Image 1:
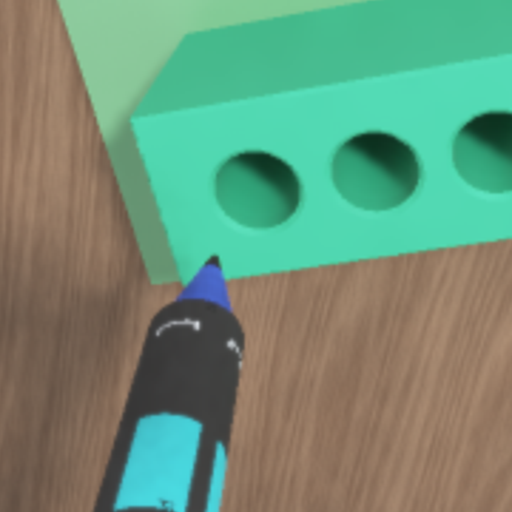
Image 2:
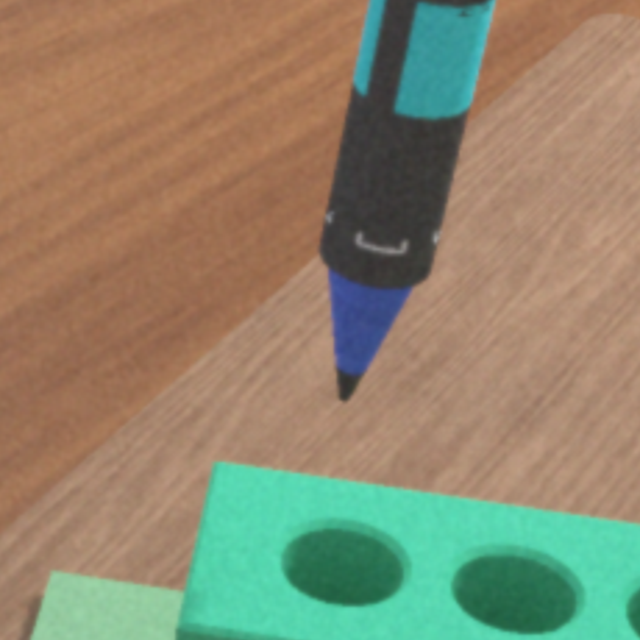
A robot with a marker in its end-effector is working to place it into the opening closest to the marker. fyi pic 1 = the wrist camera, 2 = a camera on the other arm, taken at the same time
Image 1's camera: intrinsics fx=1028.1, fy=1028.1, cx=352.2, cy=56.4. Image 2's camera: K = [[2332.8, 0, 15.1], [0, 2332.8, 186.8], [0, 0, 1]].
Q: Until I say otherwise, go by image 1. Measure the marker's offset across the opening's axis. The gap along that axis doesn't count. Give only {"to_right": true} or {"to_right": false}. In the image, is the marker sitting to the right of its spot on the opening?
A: {"to_right": false}
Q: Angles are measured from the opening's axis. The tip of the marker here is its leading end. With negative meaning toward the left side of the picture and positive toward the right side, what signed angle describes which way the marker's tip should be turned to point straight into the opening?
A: +4°
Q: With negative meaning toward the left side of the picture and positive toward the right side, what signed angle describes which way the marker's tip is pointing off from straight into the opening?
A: -4°
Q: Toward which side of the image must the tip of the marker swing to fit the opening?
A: Right
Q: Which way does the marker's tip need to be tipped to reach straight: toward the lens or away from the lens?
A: Toward the lens, by 2°.
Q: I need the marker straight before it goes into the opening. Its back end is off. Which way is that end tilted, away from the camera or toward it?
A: Toward the camera.
